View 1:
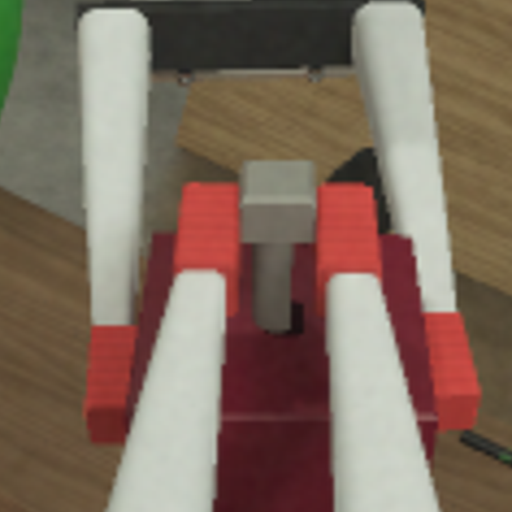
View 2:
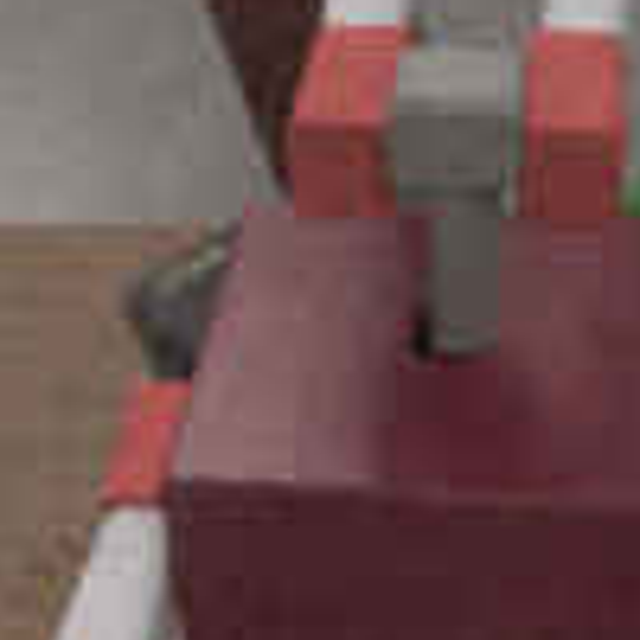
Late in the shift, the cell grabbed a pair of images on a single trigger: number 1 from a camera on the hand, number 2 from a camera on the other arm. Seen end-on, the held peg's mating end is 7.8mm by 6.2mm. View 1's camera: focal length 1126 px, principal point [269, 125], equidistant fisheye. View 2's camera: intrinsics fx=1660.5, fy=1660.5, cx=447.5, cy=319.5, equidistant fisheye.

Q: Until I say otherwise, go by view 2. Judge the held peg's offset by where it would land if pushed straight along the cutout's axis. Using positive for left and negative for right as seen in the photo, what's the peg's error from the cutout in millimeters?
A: -1.5 mm
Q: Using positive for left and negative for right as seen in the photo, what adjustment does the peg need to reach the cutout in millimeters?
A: +1.5 mm
